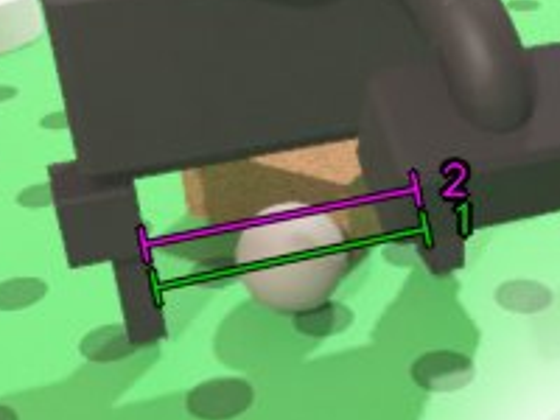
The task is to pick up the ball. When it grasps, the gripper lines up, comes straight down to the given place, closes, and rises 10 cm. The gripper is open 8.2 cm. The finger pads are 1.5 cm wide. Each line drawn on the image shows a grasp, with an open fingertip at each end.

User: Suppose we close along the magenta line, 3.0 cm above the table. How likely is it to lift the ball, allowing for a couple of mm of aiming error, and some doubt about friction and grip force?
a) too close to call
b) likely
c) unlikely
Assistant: c
